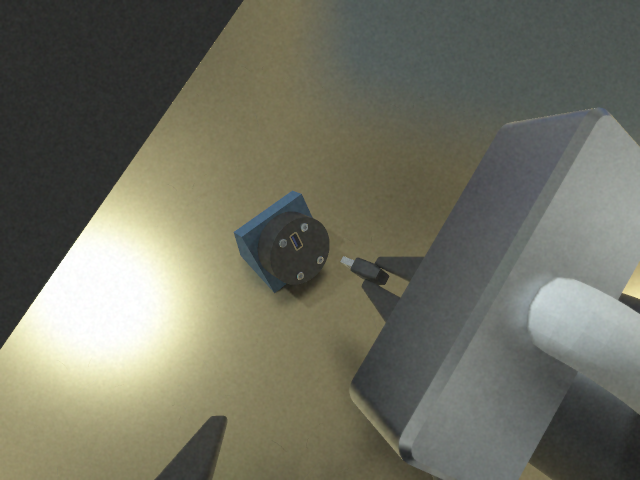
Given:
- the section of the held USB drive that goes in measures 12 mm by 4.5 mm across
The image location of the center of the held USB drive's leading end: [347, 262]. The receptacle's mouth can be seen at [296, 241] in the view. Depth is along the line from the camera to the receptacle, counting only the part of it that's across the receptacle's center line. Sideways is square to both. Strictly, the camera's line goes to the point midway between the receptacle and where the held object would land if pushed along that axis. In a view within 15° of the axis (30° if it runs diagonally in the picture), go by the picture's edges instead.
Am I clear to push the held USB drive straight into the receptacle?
Not yet. Tilt the held USB drive's back end 3° down in the image, pivoting on its tip. Turn it 26° clockwise, as seen from its back end. Move the held USB drive 2 mm down in the image and 1 mm away from the camera. Then guide it straight in.
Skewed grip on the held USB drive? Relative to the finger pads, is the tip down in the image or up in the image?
Down
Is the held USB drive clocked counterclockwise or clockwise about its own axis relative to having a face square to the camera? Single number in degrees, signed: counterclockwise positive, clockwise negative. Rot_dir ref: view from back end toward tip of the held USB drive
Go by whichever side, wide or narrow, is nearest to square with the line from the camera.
-8
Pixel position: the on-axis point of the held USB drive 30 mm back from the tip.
[380, 276]
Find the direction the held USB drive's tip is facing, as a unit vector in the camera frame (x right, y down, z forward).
[-0.61, -0.24, 0.75]
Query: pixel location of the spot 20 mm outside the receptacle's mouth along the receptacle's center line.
[311, 248]
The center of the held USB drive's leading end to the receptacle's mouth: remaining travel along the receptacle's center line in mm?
61 mm
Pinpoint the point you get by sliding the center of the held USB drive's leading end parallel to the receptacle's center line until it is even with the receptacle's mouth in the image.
[296, 237]
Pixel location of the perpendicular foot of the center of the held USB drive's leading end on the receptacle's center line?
[346, 266]
